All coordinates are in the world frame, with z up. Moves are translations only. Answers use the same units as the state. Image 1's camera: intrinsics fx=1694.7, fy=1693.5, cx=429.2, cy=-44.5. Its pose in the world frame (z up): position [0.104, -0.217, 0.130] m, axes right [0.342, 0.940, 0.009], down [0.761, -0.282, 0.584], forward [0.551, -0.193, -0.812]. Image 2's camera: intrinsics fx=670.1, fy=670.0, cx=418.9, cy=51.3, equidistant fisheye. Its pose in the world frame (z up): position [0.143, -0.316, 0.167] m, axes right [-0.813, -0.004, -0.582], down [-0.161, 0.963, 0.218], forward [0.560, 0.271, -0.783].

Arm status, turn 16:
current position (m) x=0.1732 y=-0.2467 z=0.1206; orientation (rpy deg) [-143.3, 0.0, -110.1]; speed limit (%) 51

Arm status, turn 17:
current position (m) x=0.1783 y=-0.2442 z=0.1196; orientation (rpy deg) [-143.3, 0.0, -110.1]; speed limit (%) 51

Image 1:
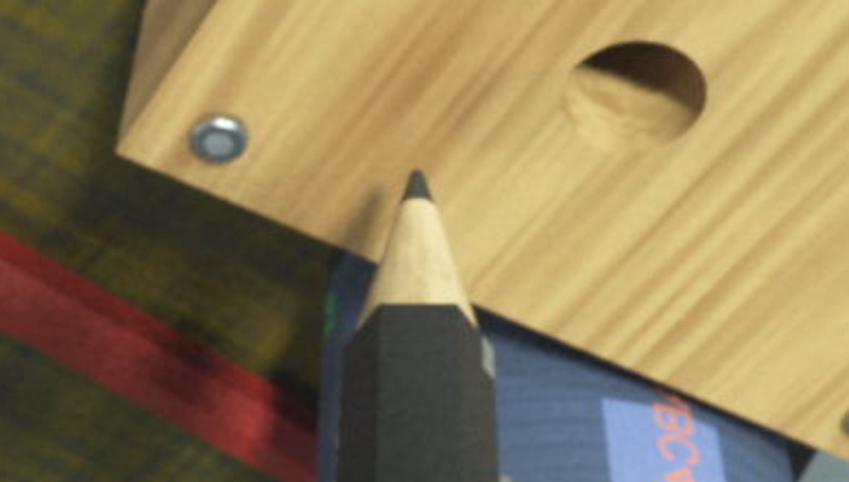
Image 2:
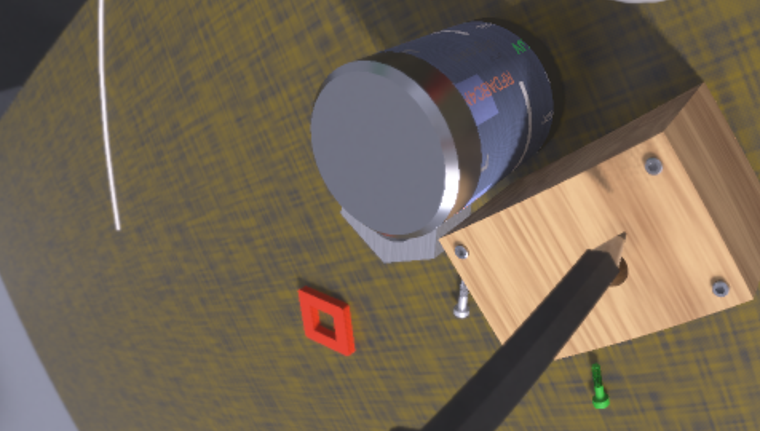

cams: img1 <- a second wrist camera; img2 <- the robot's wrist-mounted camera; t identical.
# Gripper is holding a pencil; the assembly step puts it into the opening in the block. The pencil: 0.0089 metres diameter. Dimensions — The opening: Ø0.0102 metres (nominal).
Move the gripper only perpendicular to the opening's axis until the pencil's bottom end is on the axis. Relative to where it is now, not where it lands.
x=0.0046 y=0.0144 z=0.0000
